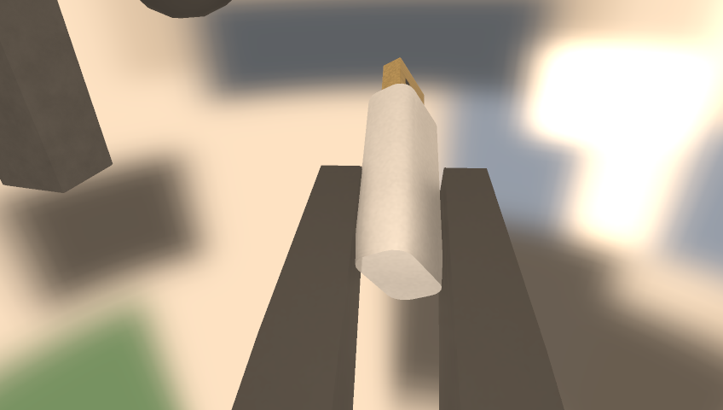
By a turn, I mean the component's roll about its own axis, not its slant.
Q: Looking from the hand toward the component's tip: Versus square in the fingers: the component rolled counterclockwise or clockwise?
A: Counterclockwise

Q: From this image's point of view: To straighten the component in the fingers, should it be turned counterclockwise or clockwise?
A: Clockwise
